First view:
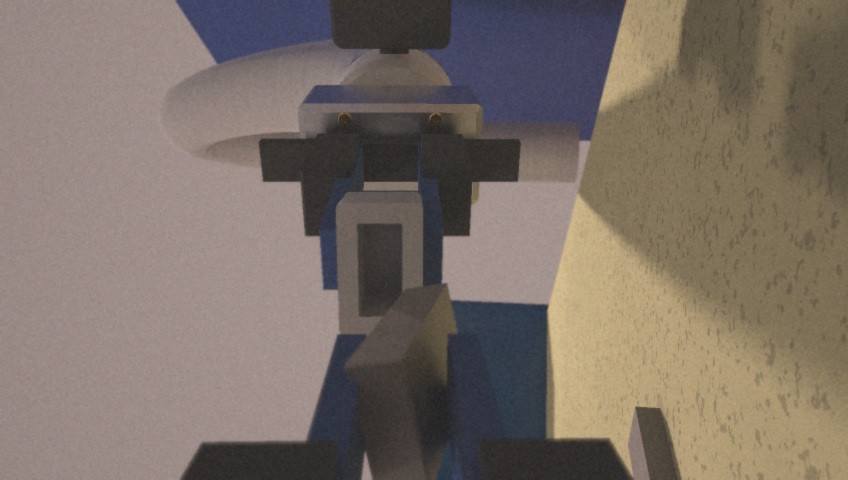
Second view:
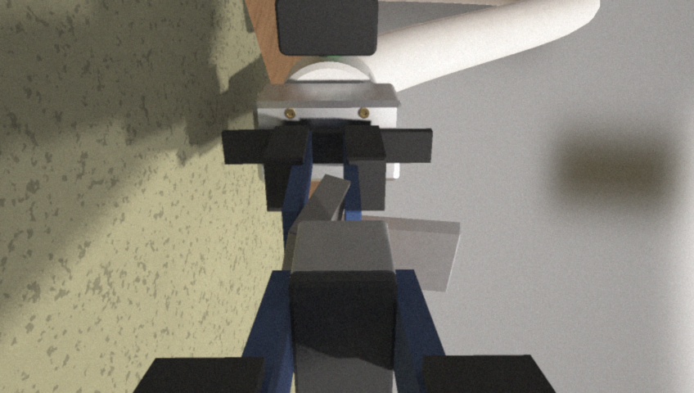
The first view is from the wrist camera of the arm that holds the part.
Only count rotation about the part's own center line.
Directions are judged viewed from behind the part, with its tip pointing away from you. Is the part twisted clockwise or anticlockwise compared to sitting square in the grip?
Anticlockwise
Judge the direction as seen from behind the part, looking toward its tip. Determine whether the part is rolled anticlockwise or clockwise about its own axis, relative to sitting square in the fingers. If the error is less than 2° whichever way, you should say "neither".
Anticlockwise
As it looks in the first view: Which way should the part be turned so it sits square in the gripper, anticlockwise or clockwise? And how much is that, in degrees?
12° clockwise
